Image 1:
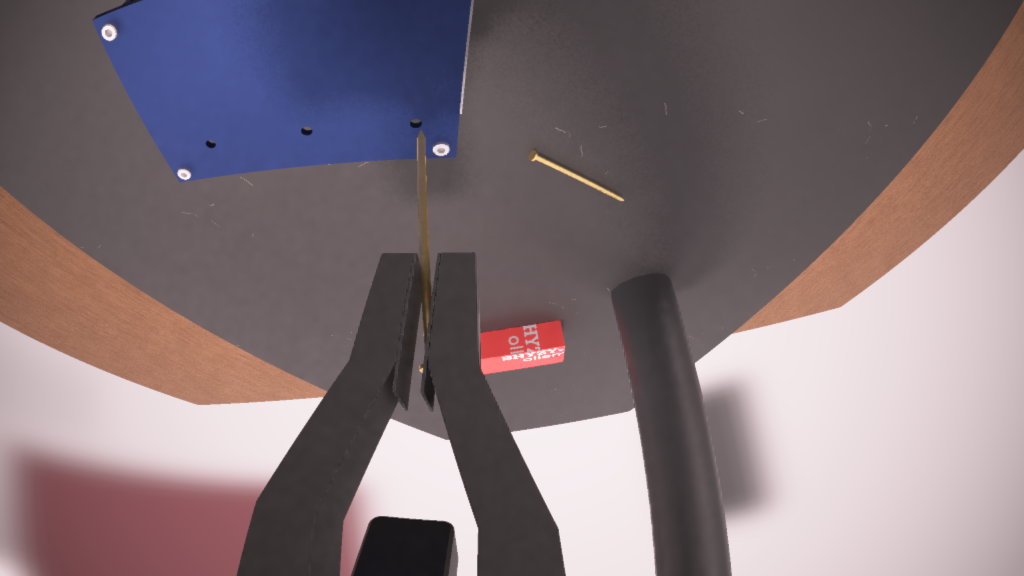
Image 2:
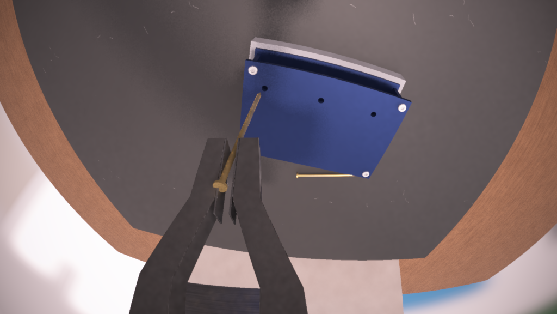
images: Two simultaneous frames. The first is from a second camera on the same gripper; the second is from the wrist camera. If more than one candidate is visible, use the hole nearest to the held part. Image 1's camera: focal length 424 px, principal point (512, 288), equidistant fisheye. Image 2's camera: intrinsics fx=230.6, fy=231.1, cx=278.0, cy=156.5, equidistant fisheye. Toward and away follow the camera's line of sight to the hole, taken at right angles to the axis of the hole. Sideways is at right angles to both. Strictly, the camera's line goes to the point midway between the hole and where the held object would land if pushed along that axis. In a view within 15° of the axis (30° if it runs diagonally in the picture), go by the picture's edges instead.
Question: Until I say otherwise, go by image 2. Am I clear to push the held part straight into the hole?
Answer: No. Shift the held part 1.4 mm to the right and 1.5 mm nearer to the camera. Then guide it straight in.
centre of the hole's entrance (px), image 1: (415, 123)
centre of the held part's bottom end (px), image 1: (421, 130)
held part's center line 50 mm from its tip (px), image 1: (425, 269)
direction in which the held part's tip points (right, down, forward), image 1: [-0.14, -0.90, 0.42]
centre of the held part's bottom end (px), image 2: (260, 92)
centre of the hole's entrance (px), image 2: (264, 88)
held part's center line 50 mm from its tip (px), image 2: (237, 143)
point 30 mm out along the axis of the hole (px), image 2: (253, 113)
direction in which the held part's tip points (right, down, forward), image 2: [0.14, -0.67, 0.73]
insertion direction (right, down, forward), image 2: [0.14, -0.67, 0.73]
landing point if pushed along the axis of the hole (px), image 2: (261, 89)
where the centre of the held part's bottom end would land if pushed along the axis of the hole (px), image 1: (421, 120)
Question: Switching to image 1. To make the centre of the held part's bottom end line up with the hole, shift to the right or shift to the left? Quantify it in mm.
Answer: left, 1.7 mm
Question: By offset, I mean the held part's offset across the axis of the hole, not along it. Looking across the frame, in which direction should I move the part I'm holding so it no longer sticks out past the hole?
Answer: To the left.
